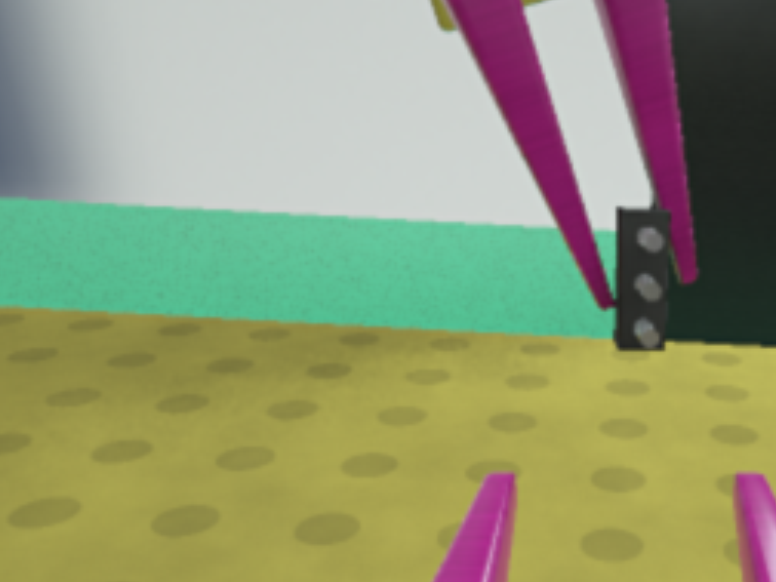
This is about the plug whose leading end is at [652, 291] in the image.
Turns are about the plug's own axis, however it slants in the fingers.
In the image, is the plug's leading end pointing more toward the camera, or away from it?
Toward
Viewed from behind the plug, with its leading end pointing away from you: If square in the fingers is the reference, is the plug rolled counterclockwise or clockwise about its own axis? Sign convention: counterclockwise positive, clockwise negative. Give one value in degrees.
19
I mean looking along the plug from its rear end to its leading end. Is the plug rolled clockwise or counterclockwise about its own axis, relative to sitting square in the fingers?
Counterclockwise
